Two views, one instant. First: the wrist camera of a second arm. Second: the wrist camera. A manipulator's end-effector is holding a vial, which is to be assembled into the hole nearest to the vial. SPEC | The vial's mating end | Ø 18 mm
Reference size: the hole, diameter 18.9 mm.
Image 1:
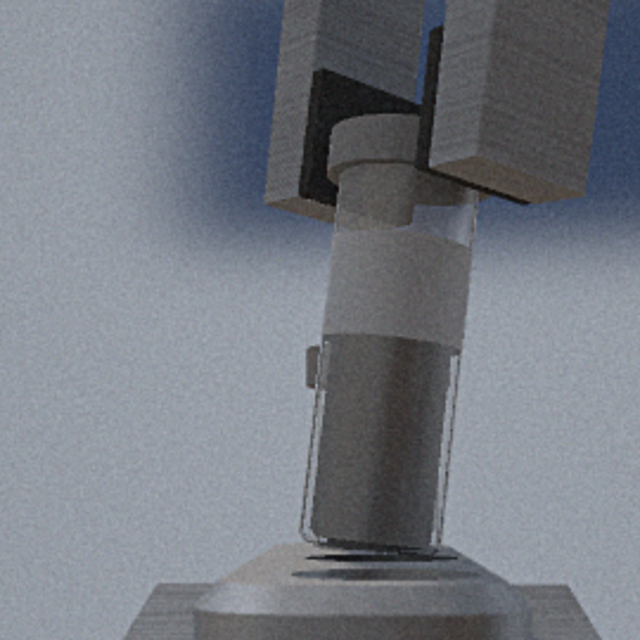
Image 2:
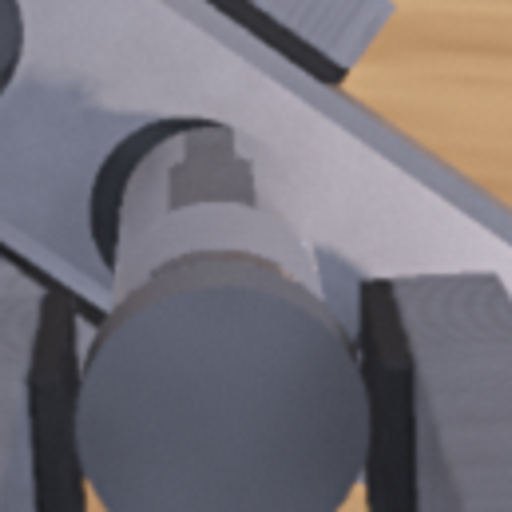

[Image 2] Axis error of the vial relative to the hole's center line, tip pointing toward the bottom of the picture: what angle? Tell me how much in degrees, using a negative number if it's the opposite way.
-6
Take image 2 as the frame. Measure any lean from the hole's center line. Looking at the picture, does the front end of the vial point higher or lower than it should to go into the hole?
higher
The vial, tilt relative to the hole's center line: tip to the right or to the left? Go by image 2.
Right
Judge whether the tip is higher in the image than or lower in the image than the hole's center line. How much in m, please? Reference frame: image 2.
0.000 m
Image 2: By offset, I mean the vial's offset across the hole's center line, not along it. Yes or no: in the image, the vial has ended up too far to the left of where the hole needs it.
No
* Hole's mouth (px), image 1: (381, 557)
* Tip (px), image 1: (368, 548)
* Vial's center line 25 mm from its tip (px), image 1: (390, 351)
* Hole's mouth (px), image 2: (184, 211)
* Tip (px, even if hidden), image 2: (213, 213)
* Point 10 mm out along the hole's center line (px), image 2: (190, 232)
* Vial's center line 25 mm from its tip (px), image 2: (217, 299)
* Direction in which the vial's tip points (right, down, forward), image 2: [0.00, -0.19, 0.98]
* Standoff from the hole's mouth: 0.001 m
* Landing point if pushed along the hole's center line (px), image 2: (212, 211)
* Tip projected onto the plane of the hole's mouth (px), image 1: (368, 556)
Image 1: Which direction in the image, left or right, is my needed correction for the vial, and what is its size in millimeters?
Right, 2 mm
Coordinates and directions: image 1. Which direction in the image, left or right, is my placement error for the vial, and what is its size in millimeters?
Left, 2 mm
